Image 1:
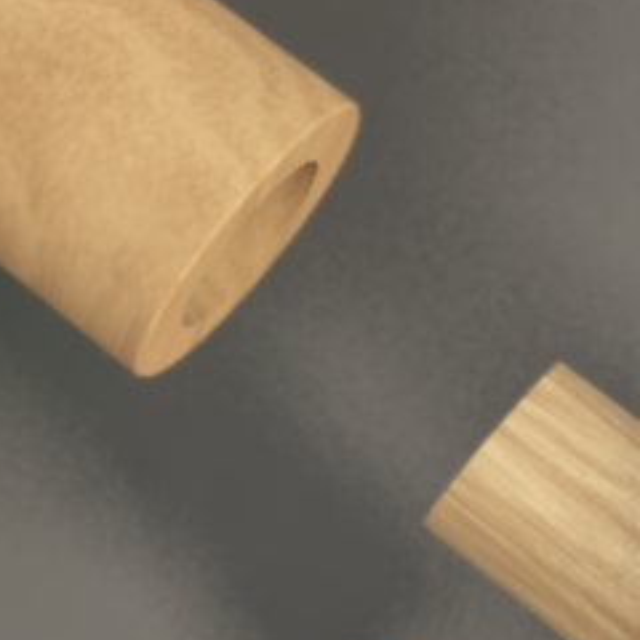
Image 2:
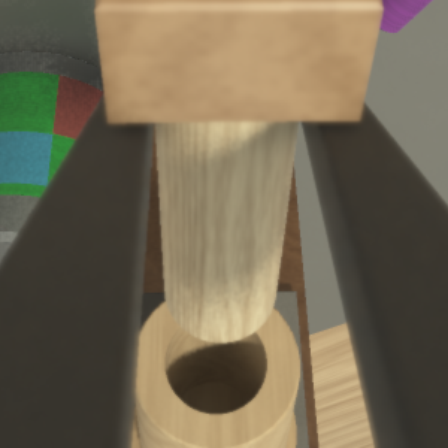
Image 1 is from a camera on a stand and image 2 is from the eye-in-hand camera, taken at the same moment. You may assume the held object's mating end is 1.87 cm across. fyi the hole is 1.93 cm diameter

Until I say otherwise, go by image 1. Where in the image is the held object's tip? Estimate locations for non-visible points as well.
[491, 444]
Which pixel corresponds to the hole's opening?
[250, 245]
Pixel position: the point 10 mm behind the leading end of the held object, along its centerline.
[584, 515]
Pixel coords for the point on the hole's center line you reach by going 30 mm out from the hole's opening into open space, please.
[516, 450]
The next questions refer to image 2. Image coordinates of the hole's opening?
[216, 361]
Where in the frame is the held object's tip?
[220, 288]
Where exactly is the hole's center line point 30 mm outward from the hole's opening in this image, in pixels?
[218, 289]
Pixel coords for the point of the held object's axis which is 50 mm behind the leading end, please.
[227, 112]
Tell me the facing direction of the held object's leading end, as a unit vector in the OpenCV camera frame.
[-0.01, 0.67, 0.74]
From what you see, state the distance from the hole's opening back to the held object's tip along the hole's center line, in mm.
28.0 mm
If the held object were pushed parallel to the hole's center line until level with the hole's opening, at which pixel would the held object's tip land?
[217, 355]
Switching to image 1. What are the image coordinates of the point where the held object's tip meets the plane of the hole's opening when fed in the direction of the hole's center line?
[245, 253]
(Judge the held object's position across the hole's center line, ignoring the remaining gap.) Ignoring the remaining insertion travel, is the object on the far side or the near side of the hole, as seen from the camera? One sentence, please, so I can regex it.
It is on the far side.
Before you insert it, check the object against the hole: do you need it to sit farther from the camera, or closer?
Closer
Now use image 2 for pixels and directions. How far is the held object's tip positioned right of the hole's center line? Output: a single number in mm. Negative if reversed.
0.3
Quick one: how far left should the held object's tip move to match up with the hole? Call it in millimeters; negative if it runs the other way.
0.3
